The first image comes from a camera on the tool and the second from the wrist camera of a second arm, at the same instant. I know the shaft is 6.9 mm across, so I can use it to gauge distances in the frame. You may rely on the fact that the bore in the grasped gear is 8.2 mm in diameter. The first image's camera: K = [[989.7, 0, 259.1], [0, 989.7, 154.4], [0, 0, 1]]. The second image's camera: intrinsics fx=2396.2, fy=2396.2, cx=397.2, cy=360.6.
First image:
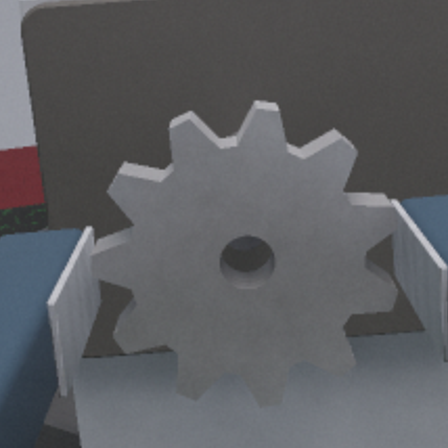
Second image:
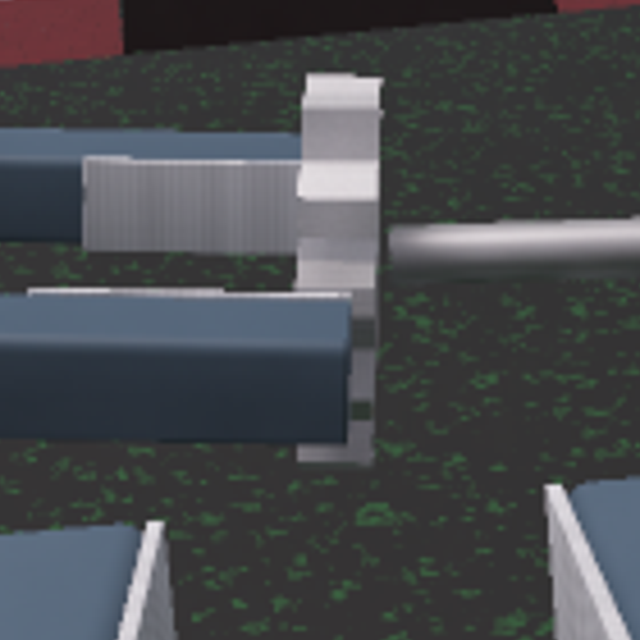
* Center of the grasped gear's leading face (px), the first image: (246, 246)
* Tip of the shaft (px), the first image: (243, 229)
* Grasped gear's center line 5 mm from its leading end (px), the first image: (246, 255)
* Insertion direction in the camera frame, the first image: [-0.02, -0.25, 0.97]
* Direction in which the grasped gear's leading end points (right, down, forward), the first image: [-0.04, -0.19, 0.98]
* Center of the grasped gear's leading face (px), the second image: (376, 274)
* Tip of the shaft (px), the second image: (391, 256)
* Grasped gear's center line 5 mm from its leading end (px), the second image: (333, 273)
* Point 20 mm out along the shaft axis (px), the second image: (219, 261)
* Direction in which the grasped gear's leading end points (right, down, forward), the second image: [1.00, 0.02, 0.00]
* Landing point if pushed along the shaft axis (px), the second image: (392, 274)
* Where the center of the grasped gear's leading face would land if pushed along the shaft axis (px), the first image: (246, 242)
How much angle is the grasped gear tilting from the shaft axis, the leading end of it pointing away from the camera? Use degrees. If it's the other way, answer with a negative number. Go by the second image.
3
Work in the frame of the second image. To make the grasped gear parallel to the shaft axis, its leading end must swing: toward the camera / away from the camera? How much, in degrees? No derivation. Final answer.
3 degrees toward
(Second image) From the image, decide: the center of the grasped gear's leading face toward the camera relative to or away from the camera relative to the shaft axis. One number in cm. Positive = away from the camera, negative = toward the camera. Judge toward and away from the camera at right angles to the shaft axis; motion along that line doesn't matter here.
0.06
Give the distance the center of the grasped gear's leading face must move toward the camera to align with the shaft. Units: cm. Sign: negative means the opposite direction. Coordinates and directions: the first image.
0.22
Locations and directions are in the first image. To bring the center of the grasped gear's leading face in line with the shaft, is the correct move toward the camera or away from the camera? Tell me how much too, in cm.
0.22 cm toward
